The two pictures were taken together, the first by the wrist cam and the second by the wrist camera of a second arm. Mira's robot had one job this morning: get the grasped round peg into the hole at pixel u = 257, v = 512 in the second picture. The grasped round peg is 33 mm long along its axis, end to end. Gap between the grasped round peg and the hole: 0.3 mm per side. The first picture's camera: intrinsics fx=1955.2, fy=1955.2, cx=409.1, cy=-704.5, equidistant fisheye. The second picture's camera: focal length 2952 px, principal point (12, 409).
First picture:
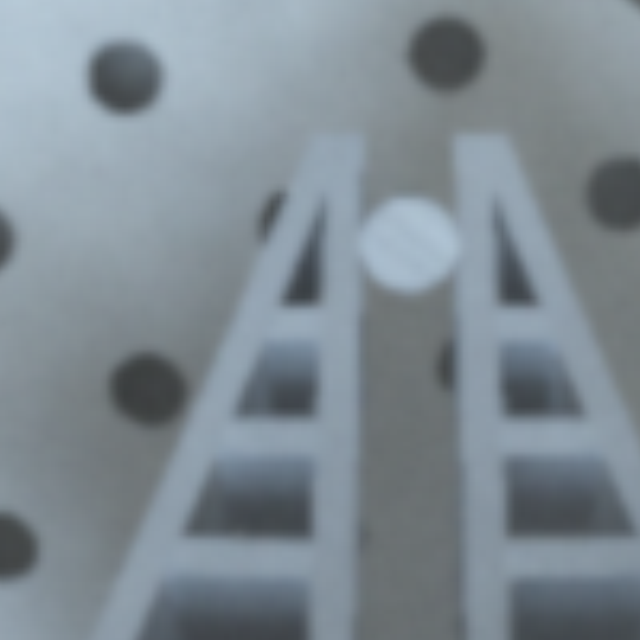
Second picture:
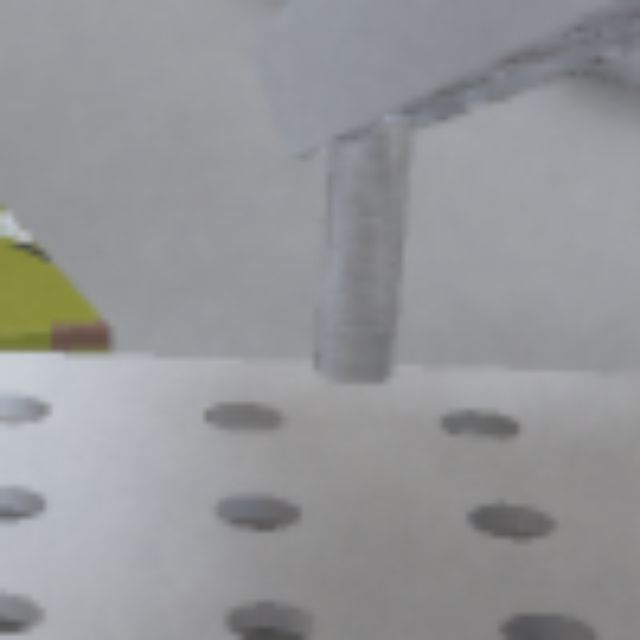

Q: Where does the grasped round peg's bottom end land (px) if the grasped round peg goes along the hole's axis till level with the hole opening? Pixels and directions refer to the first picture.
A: (409, 226)
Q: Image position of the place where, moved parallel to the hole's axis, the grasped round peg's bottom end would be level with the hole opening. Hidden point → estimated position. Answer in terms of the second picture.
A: (344, 485)
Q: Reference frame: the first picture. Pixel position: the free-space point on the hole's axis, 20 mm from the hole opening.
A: (283, 231)
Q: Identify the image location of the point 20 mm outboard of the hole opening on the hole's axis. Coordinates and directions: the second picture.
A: (272, 280)
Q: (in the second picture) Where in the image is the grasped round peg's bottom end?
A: (353, 371)
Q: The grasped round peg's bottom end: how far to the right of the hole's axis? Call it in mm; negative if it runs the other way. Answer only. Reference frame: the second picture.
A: 7.0
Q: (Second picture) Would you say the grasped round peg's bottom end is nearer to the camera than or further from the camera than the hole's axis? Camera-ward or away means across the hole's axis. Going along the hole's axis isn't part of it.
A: Further
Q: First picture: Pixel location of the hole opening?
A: (297, 225)
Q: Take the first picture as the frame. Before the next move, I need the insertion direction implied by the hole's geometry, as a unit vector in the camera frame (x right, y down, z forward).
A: [0.00, 0.43, 0.90]
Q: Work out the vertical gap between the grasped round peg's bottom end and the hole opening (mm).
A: 10.2 mm
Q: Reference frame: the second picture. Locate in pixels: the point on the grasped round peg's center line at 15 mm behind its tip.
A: (367, 196)
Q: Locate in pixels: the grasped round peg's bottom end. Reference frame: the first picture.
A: (409, 229)
